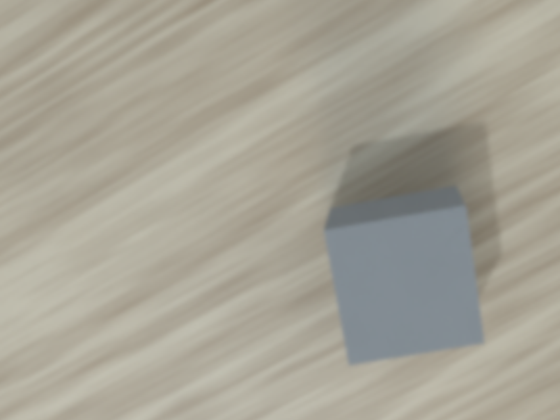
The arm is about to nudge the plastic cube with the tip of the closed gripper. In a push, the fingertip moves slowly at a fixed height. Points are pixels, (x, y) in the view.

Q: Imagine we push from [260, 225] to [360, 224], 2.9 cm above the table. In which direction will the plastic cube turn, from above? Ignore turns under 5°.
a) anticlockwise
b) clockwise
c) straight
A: b
